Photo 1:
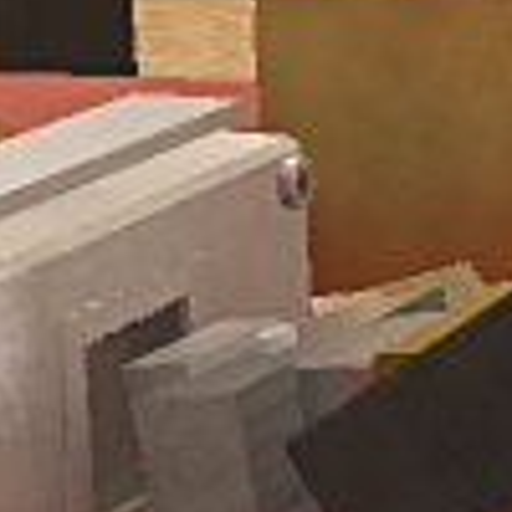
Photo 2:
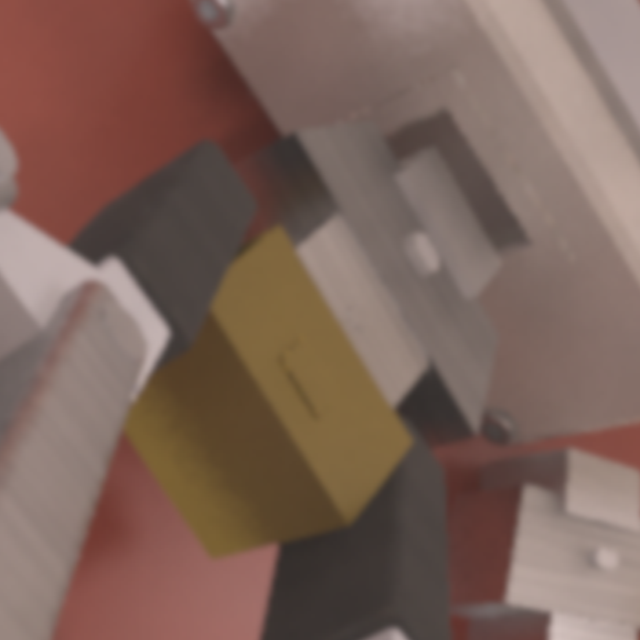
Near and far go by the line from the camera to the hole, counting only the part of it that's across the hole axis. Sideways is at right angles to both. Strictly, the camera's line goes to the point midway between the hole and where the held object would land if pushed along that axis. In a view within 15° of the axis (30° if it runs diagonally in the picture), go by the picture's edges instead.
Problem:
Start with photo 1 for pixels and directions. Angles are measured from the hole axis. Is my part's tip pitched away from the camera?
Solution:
Yes.
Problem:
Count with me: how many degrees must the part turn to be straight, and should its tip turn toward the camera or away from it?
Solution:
9 degrees, toward the camera.
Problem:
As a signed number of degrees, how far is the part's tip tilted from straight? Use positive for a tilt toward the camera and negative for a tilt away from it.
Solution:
-9°
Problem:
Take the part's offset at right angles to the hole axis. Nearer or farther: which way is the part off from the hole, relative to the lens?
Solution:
Farther
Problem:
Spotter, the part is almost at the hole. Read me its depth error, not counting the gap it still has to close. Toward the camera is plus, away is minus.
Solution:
-1.8 mm
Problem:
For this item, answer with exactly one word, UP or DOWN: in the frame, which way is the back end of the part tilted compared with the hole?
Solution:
UP
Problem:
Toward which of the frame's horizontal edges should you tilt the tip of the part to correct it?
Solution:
Toward the top edge
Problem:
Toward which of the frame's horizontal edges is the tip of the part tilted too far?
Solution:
Toward the bottom edge
